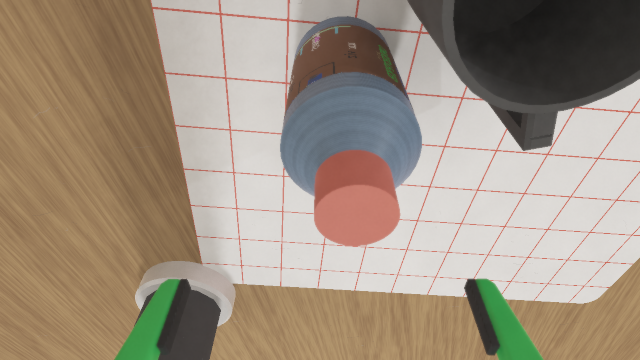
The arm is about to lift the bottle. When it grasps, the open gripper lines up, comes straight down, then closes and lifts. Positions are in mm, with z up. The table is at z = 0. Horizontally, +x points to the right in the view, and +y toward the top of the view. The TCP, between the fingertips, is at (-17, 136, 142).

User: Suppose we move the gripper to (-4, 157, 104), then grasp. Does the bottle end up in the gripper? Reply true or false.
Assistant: false

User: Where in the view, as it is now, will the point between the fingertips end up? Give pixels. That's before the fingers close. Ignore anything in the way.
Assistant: (364, 151)

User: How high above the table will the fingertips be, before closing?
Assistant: 104 mm

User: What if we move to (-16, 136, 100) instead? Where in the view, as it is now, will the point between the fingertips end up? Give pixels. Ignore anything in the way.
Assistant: (328, 190)
